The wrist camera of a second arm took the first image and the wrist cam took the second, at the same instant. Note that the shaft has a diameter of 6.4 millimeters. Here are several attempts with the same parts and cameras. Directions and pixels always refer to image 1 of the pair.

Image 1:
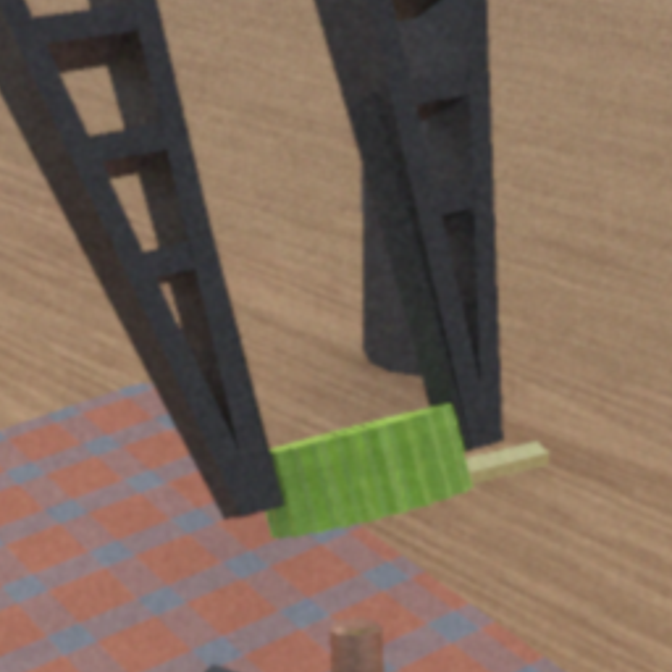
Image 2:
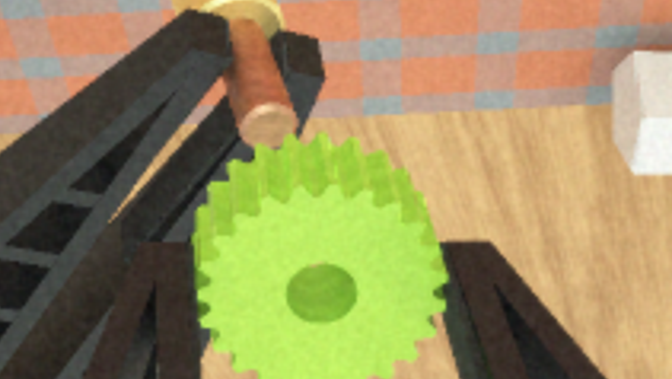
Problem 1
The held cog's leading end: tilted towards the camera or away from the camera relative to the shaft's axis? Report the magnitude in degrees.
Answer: 4.3° towards
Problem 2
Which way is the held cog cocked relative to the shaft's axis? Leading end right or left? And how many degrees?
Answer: 12.4° right
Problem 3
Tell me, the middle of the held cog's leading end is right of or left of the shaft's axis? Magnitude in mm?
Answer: 2 mm right
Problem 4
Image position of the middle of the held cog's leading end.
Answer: (371, 511)

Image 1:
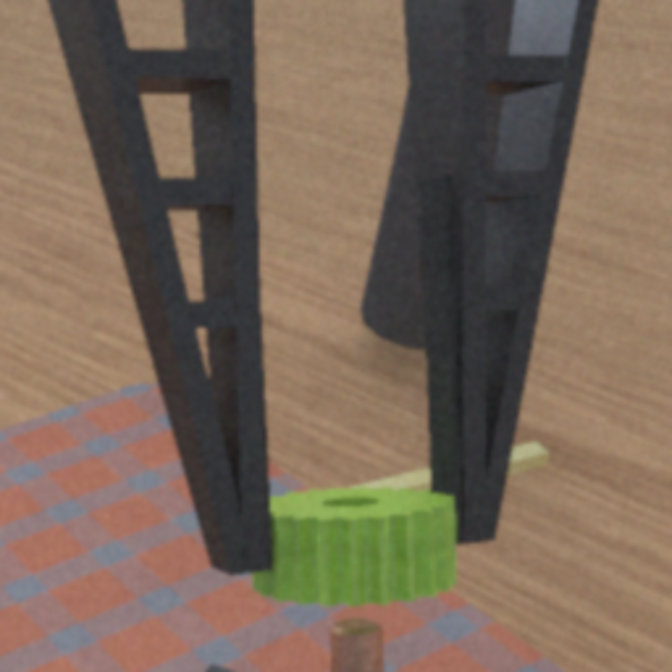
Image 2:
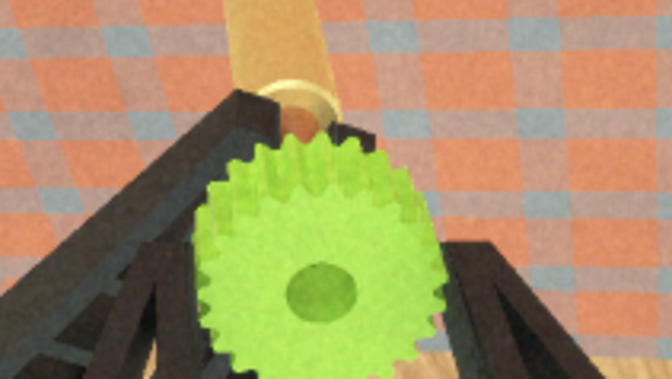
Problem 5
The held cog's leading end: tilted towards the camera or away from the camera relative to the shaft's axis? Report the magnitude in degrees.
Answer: 0.0°
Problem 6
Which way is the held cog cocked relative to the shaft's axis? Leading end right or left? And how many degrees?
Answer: 0.0°
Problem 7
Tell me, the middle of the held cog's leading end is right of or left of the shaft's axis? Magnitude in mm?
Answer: 0 mm
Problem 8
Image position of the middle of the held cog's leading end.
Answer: (354, 583)

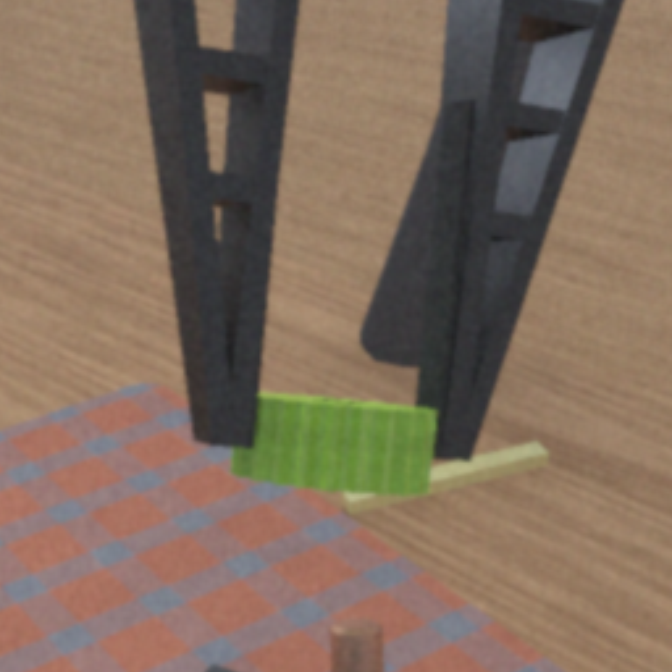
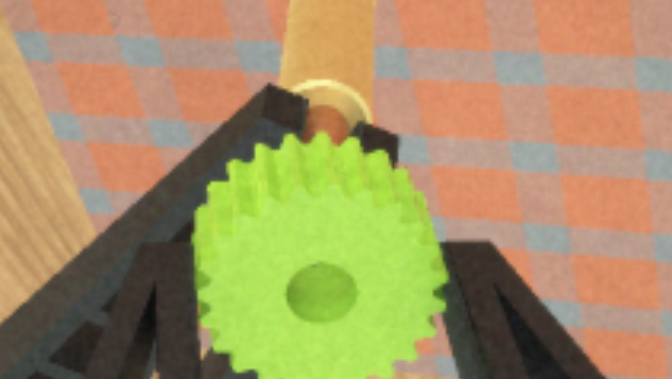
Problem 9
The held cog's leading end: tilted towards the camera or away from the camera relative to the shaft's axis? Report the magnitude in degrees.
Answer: 2.8° towards
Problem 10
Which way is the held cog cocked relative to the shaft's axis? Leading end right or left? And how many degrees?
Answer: 7.9° left
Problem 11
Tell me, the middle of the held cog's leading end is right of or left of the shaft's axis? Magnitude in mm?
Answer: 3 mm left
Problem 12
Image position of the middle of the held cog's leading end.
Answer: (328, 481)

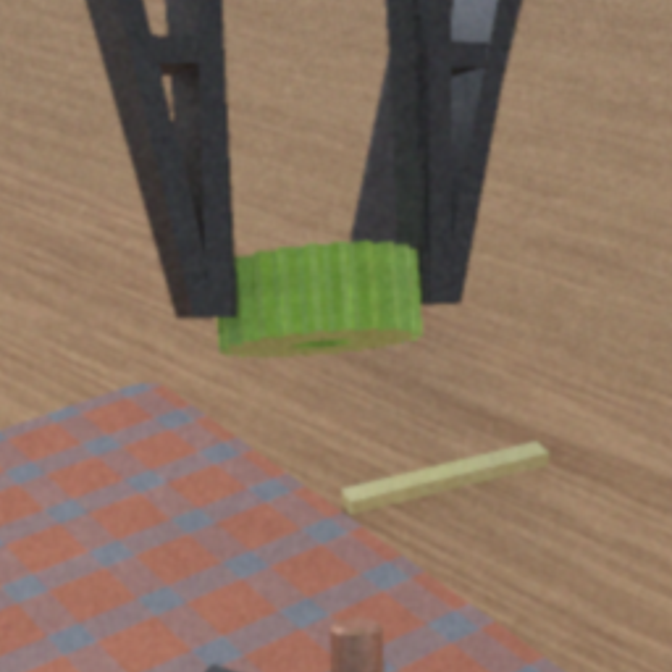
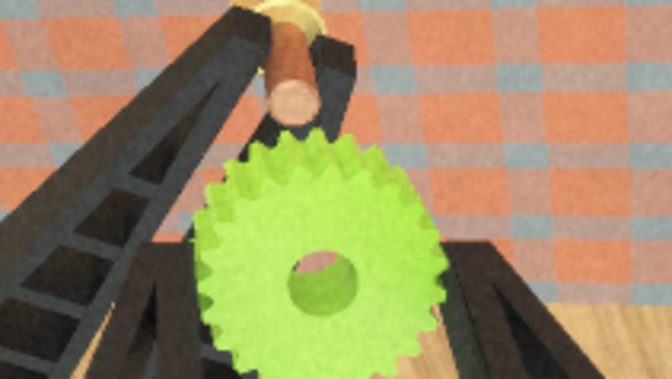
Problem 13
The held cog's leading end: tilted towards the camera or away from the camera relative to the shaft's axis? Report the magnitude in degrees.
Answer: 9.3° towards
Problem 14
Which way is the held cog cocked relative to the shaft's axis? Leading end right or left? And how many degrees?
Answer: 2.2° right
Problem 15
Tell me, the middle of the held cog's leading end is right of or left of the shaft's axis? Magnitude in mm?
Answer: 3 mm left
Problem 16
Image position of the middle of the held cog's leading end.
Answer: (320, 344)

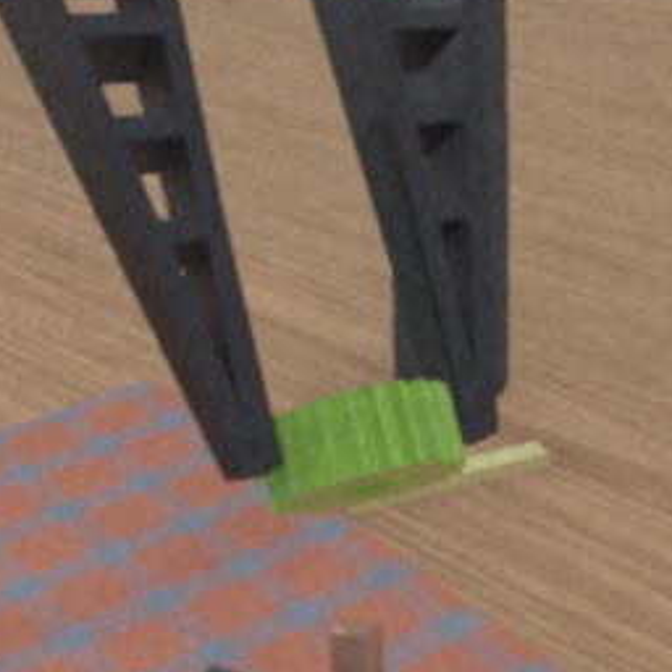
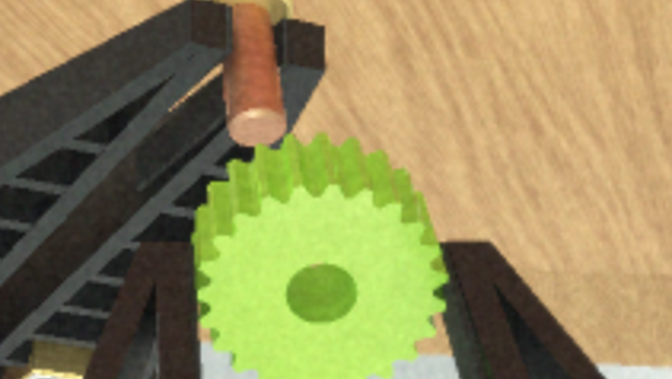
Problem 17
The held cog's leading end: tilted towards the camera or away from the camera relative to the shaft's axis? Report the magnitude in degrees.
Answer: 17.3° towards
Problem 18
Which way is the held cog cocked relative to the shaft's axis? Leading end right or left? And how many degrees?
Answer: 11.5° right
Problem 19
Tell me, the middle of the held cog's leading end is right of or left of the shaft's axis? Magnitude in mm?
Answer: 2 mm right
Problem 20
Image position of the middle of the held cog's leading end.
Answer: (369, 489)
